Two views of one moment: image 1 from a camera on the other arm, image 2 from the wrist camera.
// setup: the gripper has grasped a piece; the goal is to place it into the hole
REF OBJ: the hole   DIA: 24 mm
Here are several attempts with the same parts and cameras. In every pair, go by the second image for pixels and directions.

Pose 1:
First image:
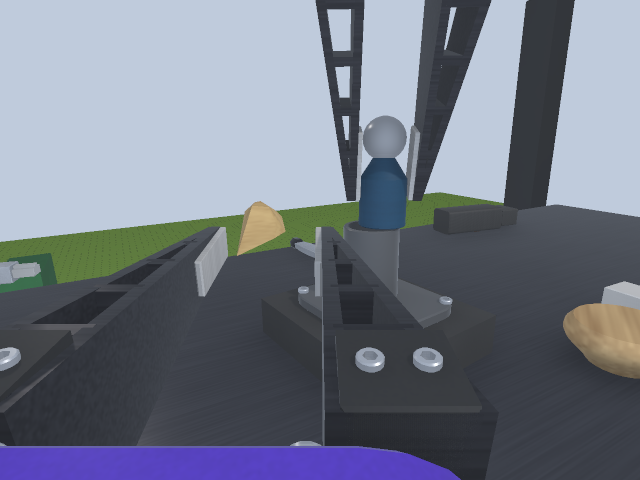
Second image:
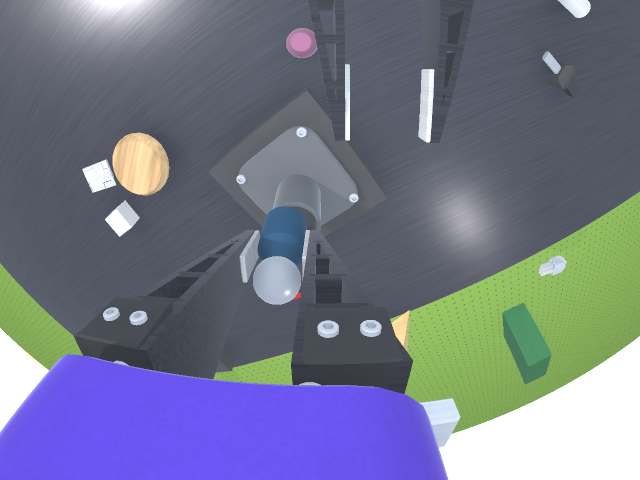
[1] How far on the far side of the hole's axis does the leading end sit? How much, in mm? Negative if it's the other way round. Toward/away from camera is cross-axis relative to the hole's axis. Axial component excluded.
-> -0.2
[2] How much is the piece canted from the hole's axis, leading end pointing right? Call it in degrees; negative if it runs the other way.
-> 0
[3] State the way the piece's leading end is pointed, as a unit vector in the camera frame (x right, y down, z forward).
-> [0.00, -0.61, 0.79]

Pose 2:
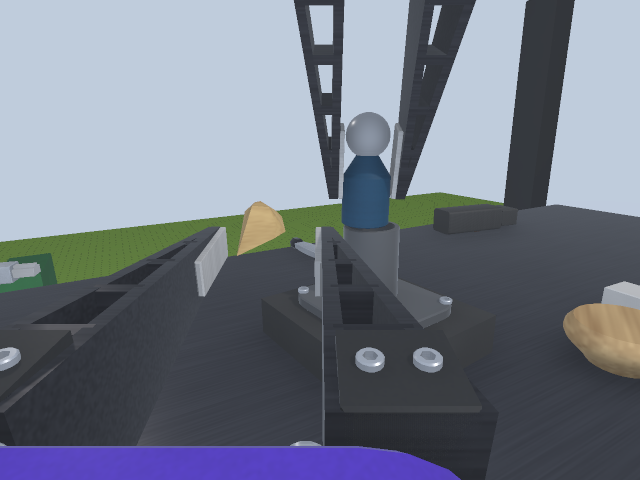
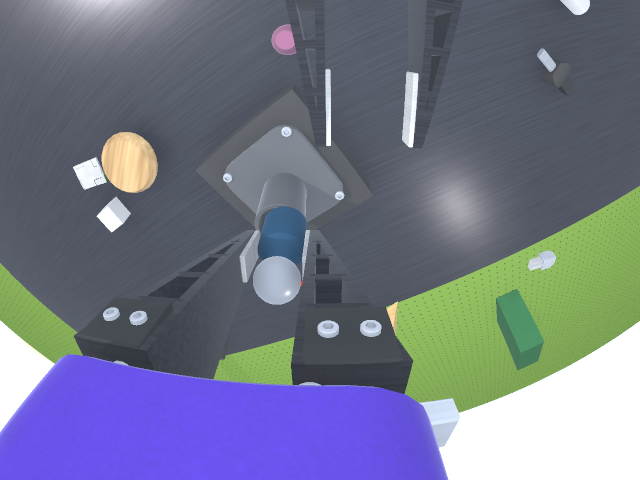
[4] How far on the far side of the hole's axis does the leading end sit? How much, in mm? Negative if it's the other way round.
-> -3.1
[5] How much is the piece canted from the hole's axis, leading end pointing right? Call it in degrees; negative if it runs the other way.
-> 1
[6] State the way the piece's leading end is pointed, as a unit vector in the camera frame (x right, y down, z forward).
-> [0.00, -0.61, 0.79]

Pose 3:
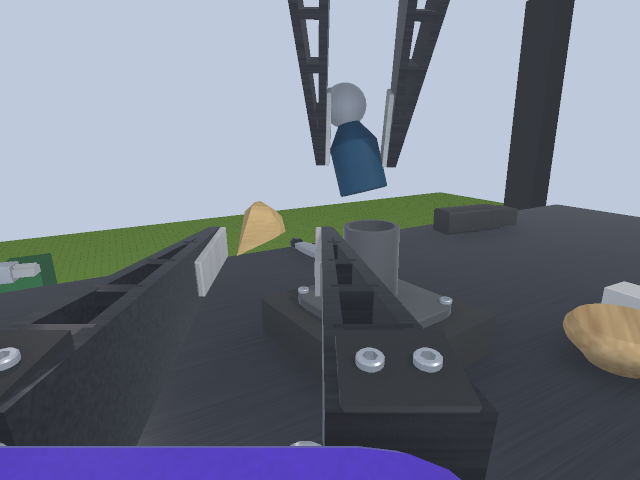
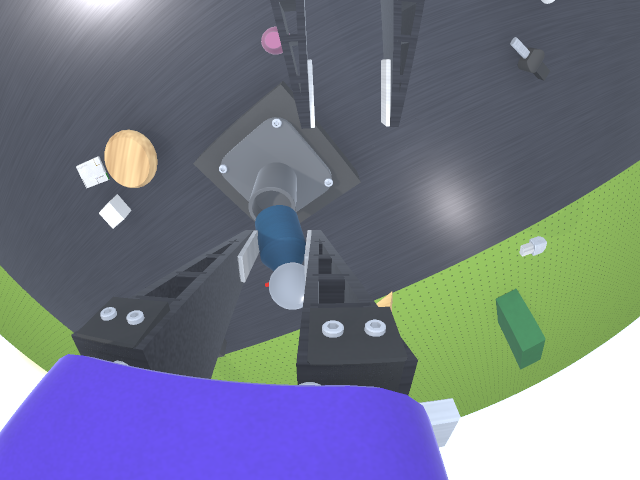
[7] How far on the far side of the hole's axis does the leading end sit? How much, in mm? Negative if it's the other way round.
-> -3.6
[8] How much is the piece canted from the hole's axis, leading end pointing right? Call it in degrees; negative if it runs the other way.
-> -15
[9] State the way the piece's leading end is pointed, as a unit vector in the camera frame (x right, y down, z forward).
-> [-0.26, -0.72, 0.64]

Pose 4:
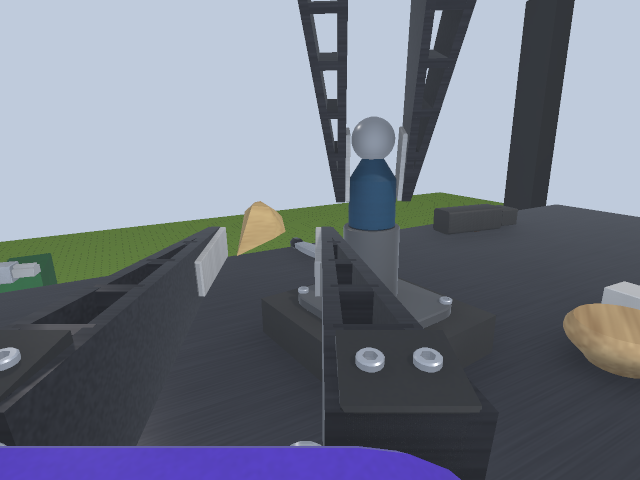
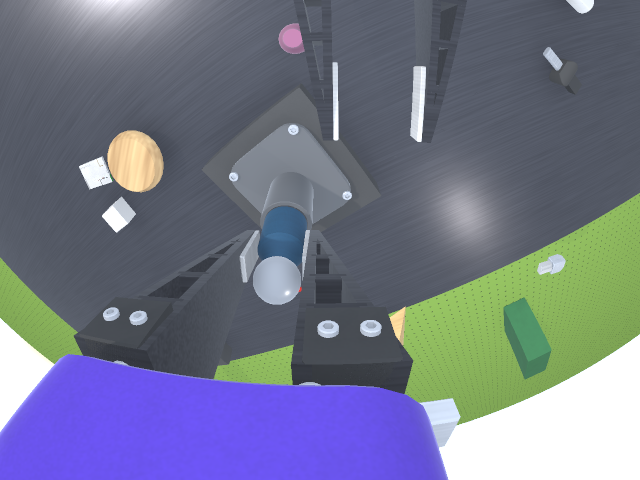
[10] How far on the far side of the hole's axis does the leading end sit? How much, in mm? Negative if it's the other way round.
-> 0.0
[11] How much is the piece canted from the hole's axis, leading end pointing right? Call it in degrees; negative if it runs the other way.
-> 0
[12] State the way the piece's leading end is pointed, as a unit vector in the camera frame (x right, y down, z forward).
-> [0.00, -0.61, 0.79]

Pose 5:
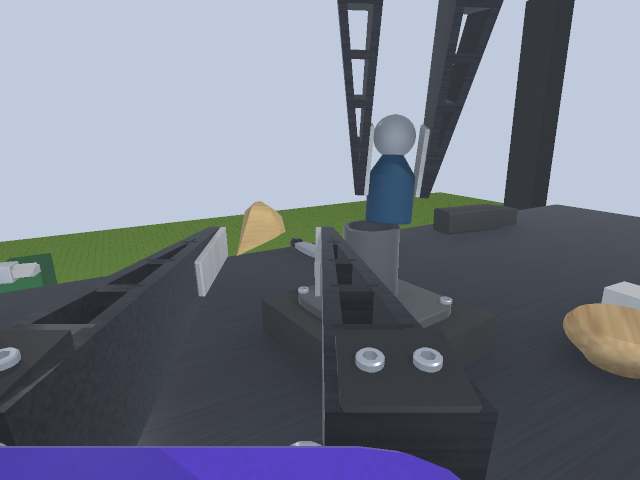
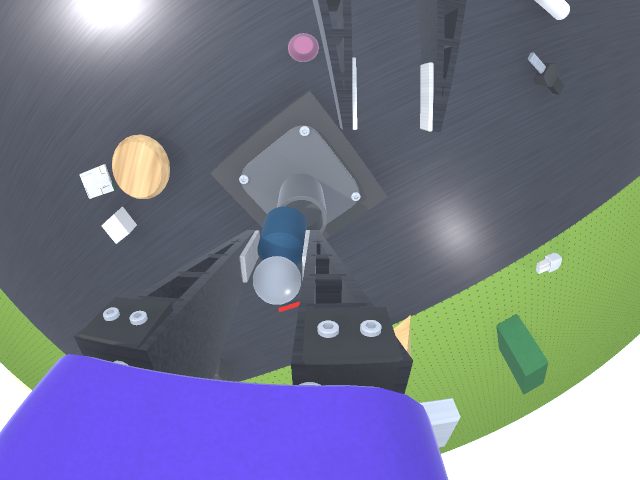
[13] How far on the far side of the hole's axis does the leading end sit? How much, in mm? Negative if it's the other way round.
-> 2.2
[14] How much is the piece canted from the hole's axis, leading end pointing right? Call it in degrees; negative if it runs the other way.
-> 3
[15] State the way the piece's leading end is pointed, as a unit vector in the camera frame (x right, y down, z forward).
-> [0.00, -0.61, 0.79]
